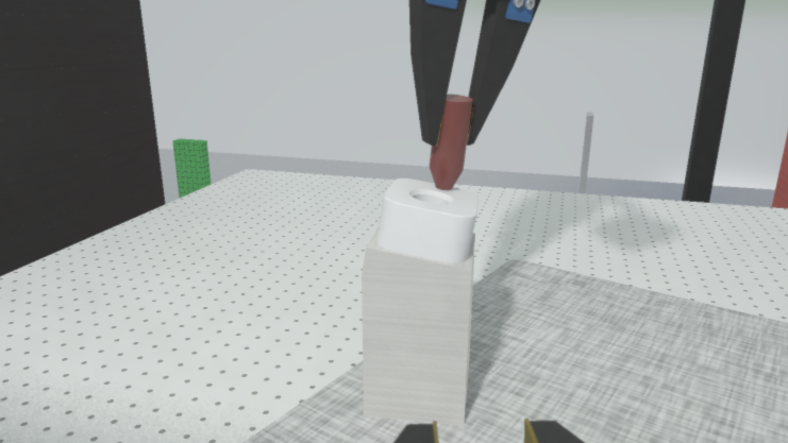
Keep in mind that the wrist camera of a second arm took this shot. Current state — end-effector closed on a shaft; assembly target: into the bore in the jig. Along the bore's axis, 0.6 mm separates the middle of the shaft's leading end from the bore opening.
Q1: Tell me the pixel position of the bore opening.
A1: [431, 196]

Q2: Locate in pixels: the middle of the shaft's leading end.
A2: [443, 187]

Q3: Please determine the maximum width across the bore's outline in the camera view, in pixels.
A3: 37 px

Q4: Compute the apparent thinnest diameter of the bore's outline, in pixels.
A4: 11 px

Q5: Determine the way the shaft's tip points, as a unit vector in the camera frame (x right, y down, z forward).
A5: [-0.08, 0.91, 0.41]

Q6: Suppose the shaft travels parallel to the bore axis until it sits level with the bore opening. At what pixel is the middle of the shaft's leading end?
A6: [443, 188]

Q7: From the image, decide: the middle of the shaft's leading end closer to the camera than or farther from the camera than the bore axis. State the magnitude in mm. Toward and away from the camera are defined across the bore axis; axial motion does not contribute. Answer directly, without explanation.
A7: Farther, 19 mm

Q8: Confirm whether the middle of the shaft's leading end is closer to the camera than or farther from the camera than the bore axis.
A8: Farther

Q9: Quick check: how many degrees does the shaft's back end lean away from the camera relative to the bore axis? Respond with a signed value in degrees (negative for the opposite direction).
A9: -5

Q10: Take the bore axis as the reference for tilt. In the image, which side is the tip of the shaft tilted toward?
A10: Right

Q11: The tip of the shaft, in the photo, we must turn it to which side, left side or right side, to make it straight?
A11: left
